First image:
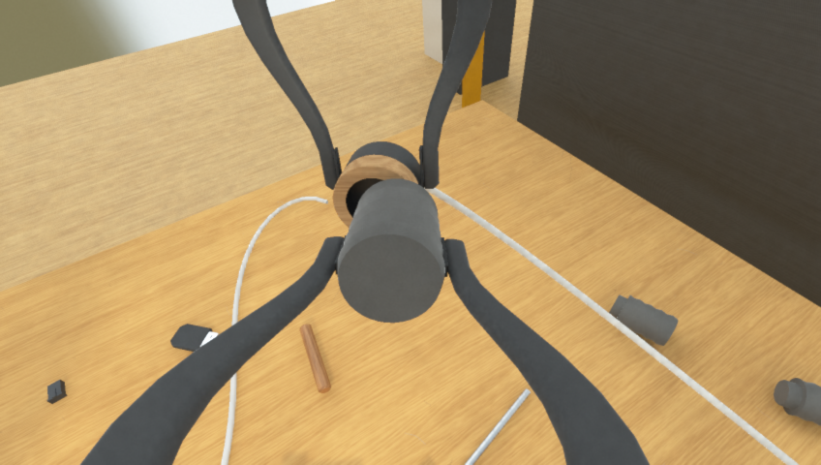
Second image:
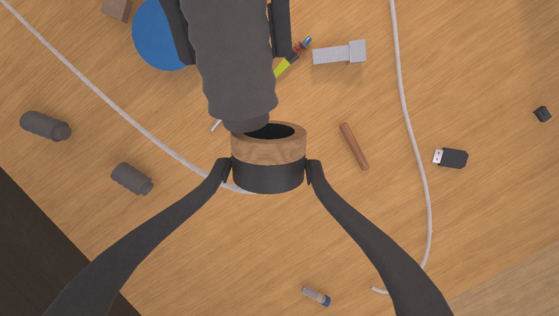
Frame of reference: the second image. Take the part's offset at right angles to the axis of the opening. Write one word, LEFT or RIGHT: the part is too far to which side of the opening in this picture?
LEFT

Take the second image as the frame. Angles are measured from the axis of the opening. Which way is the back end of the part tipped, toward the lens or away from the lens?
Toward the lens

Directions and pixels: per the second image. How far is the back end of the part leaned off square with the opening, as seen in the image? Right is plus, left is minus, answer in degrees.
-7.4°

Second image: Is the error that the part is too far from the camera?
Yes

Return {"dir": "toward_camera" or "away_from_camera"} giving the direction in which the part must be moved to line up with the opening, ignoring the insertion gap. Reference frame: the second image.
{"dir": "toward_camera"}
